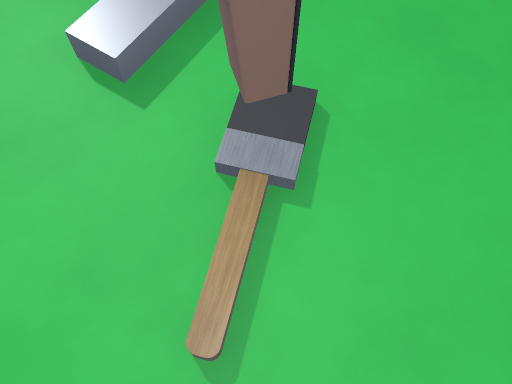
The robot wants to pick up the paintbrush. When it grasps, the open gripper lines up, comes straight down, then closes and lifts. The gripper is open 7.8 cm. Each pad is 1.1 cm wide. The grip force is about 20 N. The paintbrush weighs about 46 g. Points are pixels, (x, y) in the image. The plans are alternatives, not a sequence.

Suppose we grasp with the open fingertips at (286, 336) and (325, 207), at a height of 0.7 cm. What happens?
The fingers miss it, and close on air.

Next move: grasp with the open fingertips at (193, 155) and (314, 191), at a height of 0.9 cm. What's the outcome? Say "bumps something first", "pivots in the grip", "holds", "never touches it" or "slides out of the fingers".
holds

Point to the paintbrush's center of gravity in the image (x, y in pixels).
(254, 175)

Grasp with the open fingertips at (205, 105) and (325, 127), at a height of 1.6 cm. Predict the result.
The fingers miss it, and close on air.

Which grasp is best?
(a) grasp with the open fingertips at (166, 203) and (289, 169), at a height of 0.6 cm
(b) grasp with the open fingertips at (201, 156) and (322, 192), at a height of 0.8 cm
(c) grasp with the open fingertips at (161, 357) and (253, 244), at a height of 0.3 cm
(b)

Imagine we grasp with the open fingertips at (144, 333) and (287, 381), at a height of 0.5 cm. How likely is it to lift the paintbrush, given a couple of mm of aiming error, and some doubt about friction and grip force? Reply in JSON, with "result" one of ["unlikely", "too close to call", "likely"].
{"result": "likely"}
